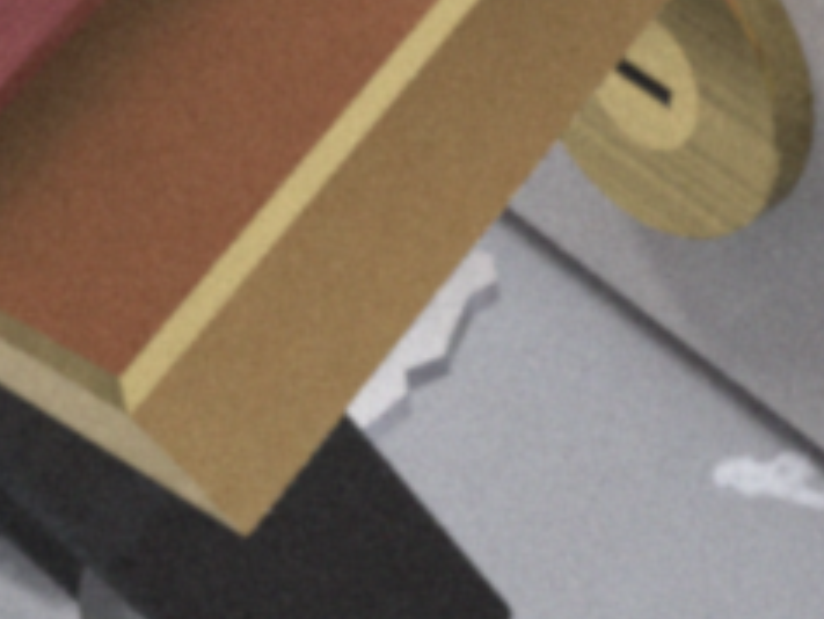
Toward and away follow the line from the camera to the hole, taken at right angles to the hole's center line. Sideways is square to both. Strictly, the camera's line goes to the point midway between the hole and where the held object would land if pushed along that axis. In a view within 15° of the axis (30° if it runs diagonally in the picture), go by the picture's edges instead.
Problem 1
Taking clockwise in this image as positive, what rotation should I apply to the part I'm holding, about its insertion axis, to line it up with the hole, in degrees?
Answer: +19°
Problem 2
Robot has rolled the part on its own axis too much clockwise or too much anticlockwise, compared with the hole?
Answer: anticlockwise
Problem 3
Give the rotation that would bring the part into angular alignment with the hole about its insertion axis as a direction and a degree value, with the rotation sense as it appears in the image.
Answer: clockwise 19 deg
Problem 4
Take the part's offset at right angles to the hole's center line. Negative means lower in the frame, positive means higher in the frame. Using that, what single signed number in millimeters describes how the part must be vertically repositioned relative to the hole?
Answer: +6.3 mm
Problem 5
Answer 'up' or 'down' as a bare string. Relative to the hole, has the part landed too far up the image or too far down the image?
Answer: down
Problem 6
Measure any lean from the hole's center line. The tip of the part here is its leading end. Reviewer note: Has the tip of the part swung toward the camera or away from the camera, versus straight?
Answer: The tip has swung 13° away from the camera.
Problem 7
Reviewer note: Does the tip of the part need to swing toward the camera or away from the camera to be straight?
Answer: The tip needs to swing 13° toward the camera.
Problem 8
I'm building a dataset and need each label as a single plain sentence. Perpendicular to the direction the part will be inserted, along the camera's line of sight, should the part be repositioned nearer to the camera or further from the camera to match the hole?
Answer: It should be repositioned further from the camera.
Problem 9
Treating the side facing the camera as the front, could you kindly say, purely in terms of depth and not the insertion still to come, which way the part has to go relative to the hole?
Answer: Toward the back
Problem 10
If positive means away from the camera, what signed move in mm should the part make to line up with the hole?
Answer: +1.4 mm
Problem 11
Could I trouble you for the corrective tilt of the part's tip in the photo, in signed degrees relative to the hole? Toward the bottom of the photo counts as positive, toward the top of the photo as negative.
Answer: +15°
